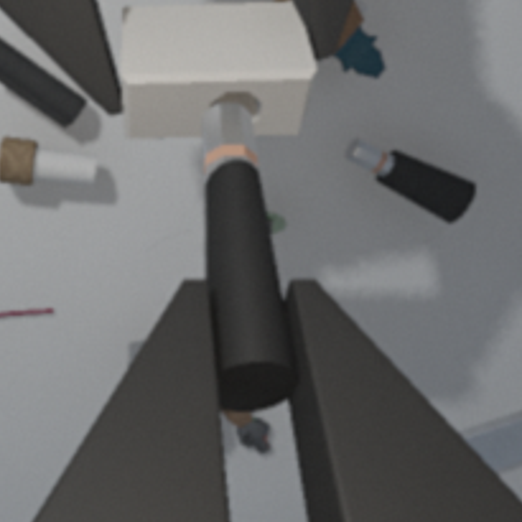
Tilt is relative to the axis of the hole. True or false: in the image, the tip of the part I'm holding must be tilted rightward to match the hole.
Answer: False
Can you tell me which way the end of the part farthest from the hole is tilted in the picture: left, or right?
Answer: Left
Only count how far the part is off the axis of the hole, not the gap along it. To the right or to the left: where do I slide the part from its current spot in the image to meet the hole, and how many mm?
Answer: To the right, 2.1 mm
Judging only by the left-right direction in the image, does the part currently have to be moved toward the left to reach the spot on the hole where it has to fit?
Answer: No
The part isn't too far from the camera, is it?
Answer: No, it isn't.
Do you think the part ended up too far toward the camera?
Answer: Yes
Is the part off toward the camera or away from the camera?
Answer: toward the camera
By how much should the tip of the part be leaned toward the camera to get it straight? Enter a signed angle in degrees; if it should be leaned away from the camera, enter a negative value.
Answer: -4°
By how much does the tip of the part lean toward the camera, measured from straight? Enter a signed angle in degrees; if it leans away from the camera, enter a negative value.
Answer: 4°
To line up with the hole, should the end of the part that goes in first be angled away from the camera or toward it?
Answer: away
